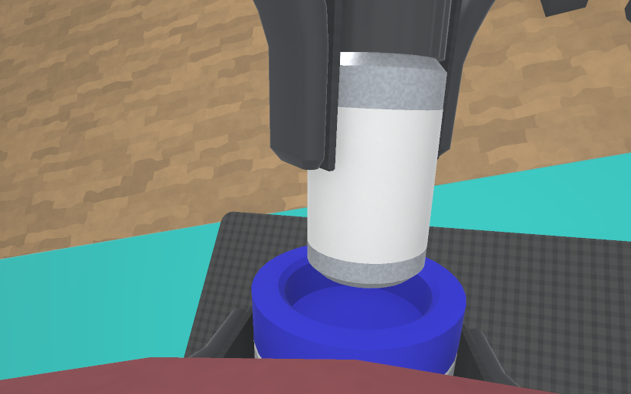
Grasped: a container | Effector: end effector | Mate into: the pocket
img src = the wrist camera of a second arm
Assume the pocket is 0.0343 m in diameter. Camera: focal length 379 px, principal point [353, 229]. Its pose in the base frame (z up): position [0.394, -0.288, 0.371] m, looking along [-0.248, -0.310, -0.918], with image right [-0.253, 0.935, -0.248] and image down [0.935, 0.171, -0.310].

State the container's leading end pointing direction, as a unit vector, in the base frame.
[0.80, 0.02, -0.60]
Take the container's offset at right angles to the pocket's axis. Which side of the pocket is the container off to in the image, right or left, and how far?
Right, 1.2 mm
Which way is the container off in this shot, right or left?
It's off to the right.
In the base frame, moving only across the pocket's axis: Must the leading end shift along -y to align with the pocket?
Yes
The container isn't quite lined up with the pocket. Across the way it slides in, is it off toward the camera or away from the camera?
toward
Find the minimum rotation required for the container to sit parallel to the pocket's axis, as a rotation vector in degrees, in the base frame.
[-1, 0, -1]
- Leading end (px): [365, 264]
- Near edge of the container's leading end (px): [364, 288]
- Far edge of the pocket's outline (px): [361, 251]
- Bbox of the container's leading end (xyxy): [317, 246, 413, 288]
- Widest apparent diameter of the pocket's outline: 148 px
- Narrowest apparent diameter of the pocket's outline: 73 px
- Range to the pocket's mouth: 8.9 cm
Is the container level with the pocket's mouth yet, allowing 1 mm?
No
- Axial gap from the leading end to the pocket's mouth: 0.0075 m
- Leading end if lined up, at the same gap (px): [360, 252]
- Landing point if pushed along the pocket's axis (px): [363, 295]
